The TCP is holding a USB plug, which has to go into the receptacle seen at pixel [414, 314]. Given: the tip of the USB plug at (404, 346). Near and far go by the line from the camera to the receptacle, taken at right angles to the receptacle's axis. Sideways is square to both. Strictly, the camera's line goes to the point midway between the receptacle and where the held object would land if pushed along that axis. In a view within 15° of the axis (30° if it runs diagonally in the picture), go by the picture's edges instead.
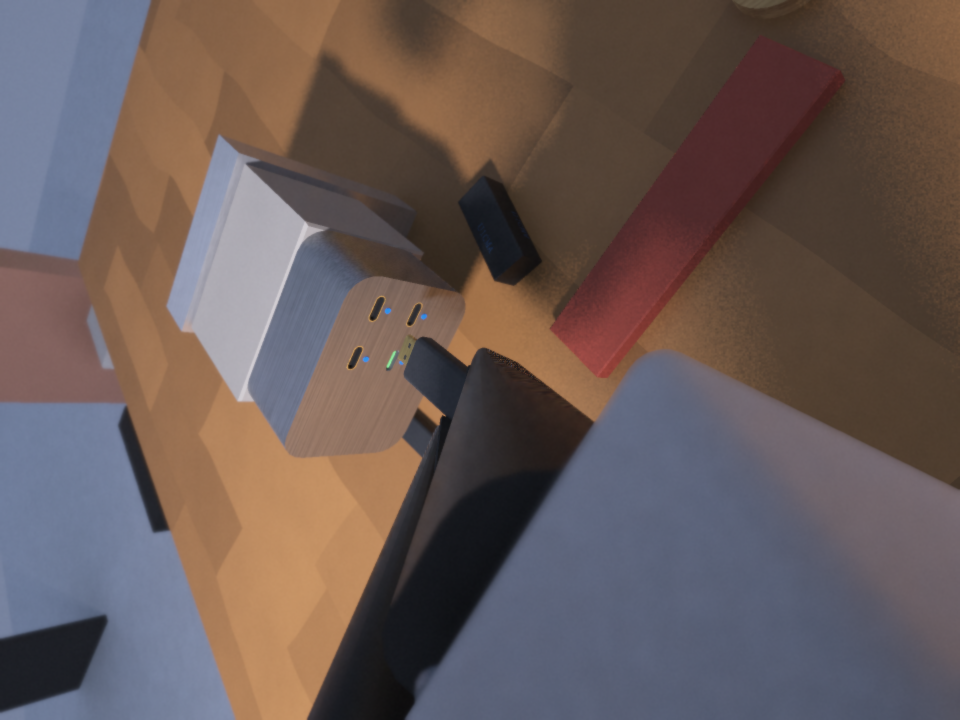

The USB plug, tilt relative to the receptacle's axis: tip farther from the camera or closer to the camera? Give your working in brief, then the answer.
If it were straight, the USB plug would be seen about 48° from end-on
It's seen about 42° from end-on
Its back end leans 48 - 42 = 6° closer to the camera, so its tip points farther from the camera
Final answer: Farther
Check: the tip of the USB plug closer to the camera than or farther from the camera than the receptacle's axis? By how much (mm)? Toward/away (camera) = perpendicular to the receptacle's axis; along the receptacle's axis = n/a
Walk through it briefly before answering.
Tip at (404, 346), receptacle at (414, 314)
Gap along the axis ≈ 23.3 mm
Pushed straight in, it lands at (365, 306)
Its miss has a component of 40.6 px closer to the camera
Scale that way ≈ 2.21 px/mm
Offset = 40.6 / 2.21 = 18.4 mm
Final answer: Closer, 18.4 mm
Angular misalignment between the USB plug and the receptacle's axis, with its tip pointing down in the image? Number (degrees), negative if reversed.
3
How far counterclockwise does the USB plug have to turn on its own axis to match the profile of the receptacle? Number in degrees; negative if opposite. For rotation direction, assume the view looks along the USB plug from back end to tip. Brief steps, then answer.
Across its tip, its midline runs from (400, 359) to (409, 334)
Matched to the receptacle, that would run from (400, 359) to (409, 334)
So it's rolled about 0°
Final answer: 0
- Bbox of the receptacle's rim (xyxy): [407, 303, 421, 325]
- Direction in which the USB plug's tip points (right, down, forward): [-0.59, -0.46, 0.67]
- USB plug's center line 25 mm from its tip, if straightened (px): (455, 397)
